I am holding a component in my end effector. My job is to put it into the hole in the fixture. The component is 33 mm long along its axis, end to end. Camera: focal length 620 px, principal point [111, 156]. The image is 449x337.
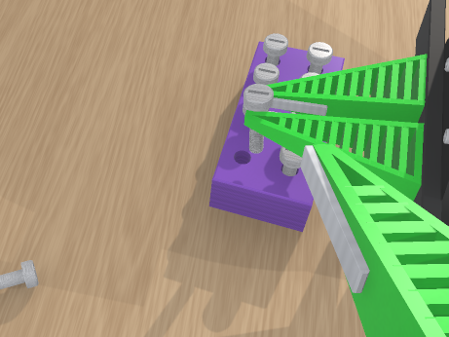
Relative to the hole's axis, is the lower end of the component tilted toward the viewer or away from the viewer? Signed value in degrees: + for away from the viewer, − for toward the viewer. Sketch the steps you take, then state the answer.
If it were straight, the component would be seen about 38° from end-on
It's seen about 42° from end-on
Its rear end leans 42 - 38 = 4° away from the viewer, so its lower end points toward the viewer
Final answer: -4
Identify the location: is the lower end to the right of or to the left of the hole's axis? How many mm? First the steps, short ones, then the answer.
Lower end at [256, 148], hole at [242, 157]
Gap along the axis ≈ 8.5 mm
Pushed straight in, it lands at [253, 160]
Its miss has a component of 11.7 px to the right
Scale that way ≈ 2.33 px/mm
Offset = 11.7 / 2.33 = 5.0 mm
Final answer: Right, 5.0 mm
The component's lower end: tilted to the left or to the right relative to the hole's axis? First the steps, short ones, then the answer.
Lower end at [256, 148]
30 mm back along its center line: [258, 97]
If it were straight, that would be at [265, 102]
The difference has a component of 7.6 px to the left
At about 2.63 px/mm, that's 7.6 / 2.63 = 2.9 mm
Its rear end leans asin(2.9 / 30) = 6° that way, so its lower end points to the right
Final answer: Right
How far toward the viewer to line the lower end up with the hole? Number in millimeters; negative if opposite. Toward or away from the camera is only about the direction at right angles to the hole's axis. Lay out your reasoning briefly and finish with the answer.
Lower end at [256, 148], hole at [242, 157]
Gap along the axis ≈ 8.5 mm
Pushed straight in, it lands at [253, 160]
Its miss has a component of 1.0 px toward the viewer
Scale that way ≈ 1.82 px/mm
Offset = 1.0 / 1.82 = 0.5 mm
Final answer: -0.5
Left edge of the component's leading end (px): [249, 147]
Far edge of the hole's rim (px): [243, 150]
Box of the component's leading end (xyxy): [249, 143, 262, 153]
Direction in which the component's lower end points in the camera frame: [0.14, 0.65, 0.74]
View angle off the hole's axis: 37°
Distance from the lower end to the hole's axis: 5.1 mm
